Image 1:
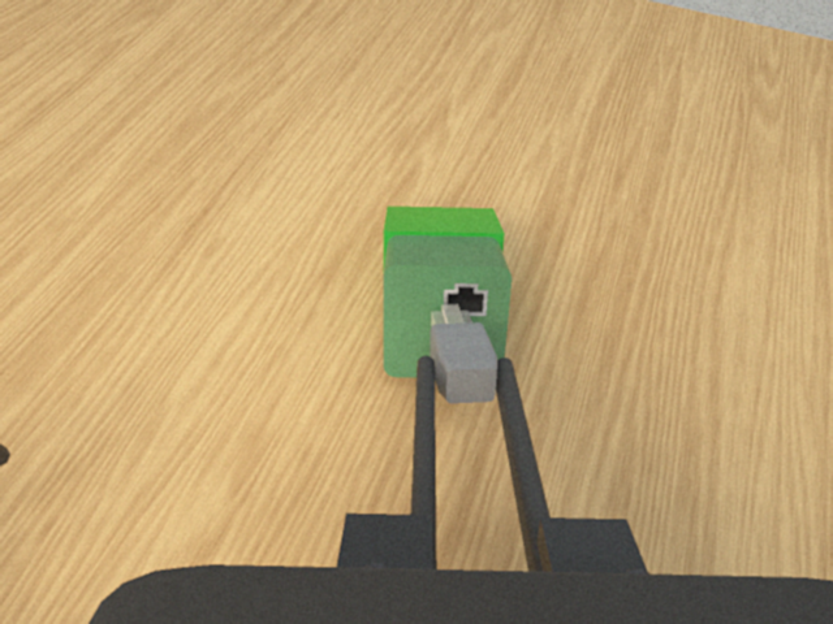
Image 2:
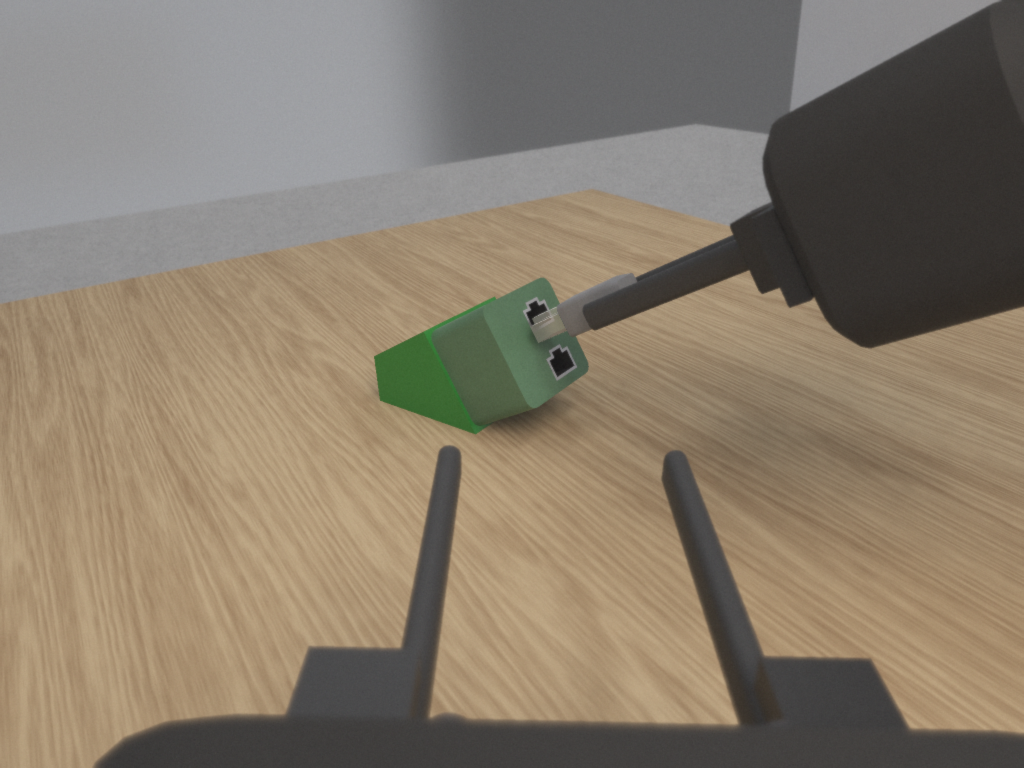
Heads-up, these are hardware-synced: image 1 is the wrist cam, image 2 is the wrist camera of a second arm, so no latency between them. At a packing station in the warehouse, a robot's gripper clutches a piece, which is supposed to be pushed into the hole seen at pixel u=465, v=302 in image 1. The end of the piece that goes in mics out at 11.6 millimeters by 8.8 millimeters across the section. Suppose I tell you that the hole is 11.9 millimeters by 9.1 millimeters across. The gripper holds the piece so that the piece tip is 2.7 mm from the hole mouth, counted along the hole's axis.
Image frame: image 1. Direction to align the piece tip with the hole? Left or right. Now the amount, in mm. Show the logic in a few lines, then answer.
Tip at [449, 319], hole at [465, 302]
Gap along the axis ≈ 2.7 mm
Pushed straight in, it lands at [448, 316]
Its miss has a component of 18.4 px left
Scale that way ≈ 3.07 px/mm
Offset = 18.4 / 3.07 = 6.0 mm
So: 6.0 mm right

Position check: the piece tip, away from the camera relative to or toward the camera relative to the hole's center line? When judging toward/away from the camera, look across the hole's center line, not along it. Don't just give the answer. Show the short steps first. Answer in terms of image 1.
Image 1: tip at [449, 319], hole at [465, 302]
Image 2: tip at [541, 330], hole at [538, 315]
Let g be the gap along the axis, d the offset away from image 1's camera, and s the offset to the right in image 1
s ≈ -6.0 mm
In image 1 it looks 4.5 mm out along the axis: 0.42 g + 0.91 d + 0.03 s = 4.5
In image 2 it looks -1.2 mm out along the axis: 0.76 g + 0.16 d + 0.63 s = -1.2
Solving: g = 2.6 mm, d = 4.0 mm
So: away
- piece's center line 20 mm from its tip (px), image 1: [458, 349]
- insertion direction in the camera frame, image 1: [-0.02, -0.42, 0.91]
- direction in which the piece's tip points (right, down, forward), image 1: [-0.11, -0.41, 0.91]
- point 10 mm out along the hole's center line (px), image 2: [557, 307]
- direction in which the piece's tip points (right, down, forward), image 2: [-0.72, 0.29, 0.63]
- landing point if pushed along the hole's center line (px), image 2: [536, 332]

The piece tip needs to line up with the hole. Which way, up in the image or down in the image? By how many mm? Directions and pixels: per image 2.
5.3 mm up
